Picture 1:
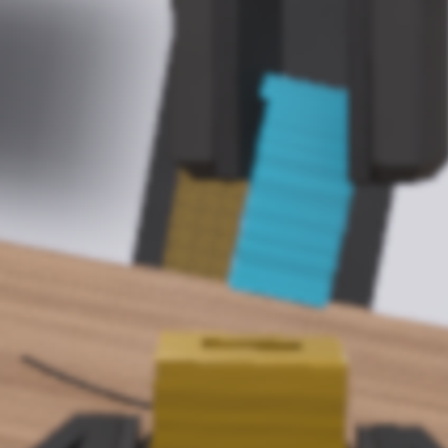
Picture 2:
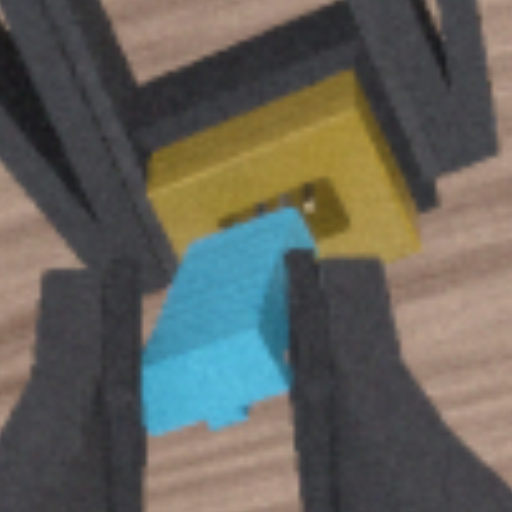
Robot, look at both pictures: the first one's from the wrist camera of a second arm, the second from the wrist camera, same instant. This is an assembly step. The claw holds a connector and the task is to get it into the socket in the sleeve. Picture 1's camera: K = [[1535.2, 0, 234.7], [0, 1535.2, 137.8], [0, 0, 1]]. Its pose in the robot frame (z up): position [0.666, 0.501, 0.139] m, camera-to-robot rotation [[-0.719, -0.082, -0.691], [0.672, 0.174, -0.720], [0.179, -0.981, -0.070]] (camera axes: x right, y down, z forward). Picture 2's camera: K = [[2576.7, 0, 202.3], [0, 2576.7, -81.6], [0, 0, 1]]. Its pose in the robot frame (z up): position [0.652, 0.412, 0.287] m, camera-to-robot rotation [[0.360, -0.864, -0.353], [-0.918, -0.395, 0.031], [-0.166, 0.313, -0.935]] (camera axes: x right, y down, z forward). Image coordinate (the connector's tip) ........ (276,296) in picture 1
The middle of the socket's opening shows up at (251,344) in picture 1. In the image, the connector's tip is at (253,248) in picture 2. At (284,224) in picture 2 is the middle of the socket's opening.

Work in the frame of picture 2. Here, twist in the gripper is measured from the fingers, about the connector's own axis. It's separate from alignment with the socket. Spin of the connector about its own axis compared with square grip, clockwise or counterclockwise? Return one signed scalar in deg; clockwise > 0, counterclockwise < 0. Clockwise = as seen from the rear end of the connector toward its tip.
-24.2

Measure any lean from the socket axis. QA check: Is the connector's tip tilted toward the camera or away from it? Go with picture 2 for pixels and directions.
The tip is tilted 4.1° toward the camera.

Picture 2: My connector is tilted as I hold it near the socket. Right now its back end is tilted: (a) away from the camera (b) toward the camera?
a

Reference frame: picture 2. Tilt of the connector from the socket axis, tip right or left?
Right

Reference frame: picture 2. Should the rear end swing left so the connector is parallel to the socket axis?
No

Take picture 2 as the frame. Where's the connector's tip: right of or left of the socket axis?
Left

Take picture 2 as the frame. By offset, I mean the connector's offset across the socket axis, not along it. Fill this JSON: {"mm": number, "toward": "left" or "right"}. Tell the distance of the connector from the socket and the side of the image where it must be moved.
{"mm": 2.3, "toward": "right"}

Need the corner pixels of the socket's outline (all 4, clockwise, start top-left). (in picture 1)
(201,338), (300,342), (302,351), (200,347)

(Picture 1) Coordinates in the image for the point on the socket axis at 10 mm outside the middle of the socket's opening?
(255,236)

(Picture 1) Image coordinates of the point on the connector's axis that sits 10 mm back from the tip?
(300,190)

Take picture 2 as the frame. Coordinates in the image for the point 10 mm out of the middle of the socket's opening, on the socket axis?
(285,279)

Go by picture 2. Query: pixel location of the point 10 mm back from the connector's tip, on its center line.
(229,314)

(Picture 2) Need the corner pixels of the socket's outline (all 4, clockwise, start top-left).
(216,220), (328,174), (353,227), (242,273)

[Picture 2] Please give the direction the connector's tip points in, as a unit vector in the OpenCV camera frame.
[0.19, -0.34, 0.92]

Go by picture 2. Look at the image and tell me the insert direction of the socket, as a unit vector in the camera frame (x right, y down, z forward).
[0.03, -0.28, 0.96]

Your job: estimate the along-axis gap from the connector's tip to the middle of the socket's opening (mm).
4.7

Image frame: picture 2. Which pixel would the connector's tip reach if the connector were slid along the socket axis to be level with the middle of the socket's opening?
(254,223)

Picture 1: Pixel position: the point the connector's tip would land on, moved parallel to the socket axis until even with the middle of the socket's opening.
(274,347)
